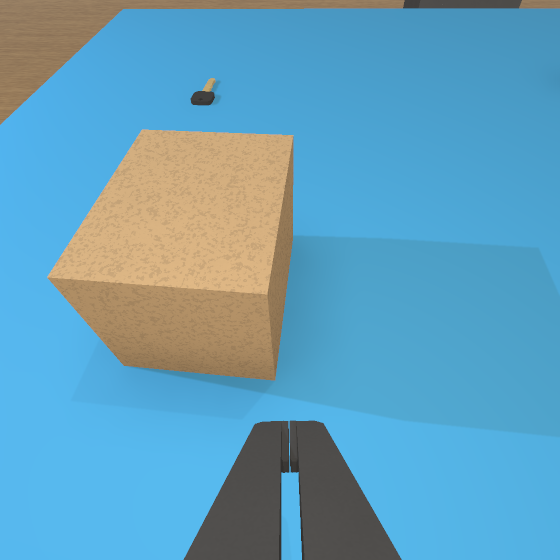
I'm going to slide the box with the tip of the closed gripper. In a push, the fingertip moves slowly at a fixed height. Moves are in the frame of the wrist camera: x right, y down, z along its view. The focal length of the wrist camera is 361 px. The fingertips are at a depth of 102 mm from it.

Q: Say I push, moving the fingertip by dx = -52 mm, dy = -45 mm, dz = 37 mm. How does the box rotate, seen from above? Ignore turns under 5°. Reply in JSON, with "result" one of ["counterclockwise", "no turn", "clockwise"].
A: {"result": "clockwise"}

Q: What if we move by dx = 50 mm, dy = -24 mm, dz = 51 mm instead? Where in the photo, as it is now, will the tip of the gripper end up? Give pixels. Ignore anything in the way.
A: (405, 320)

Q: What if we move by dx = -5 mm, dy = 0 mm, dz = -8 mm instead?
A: (272, 438)

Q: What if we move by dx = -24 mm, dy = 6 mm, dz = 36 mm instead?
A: (223, 404)

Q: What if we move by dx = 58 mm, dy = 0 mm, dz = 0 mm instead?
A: (493, 426)
